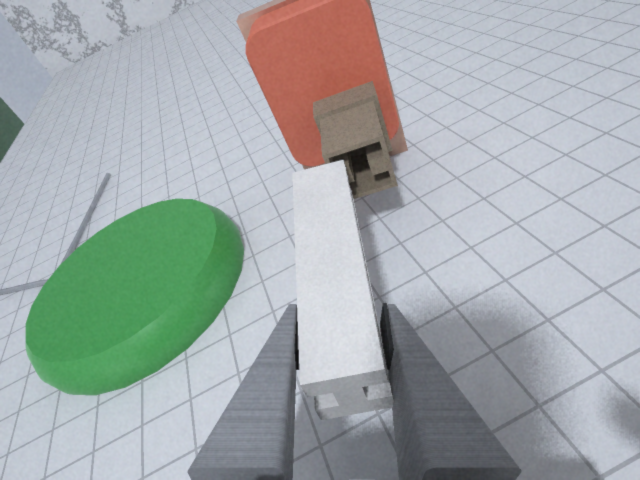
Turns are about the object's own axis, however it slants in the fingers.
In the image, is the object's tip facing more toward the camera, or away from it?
away

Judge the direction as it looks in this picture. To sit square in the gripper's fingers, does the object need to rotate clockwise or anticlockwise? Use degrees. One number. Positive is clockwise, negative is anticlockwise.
+14

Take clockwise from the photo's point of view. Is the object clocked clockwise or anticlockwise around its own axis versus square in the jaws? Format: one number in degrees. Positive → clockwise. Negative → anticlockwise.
-14
